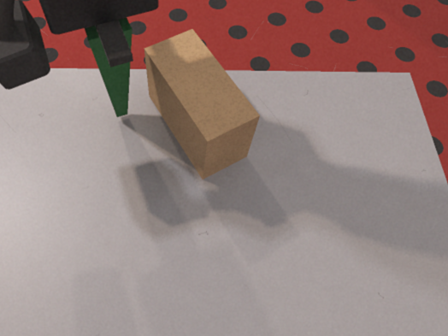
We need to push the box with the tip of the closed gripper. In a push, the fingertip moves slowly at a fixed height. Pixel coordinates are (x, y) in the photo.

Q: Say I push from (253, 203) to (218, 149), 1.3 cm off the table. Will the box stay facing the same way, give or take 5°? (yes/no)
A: yes
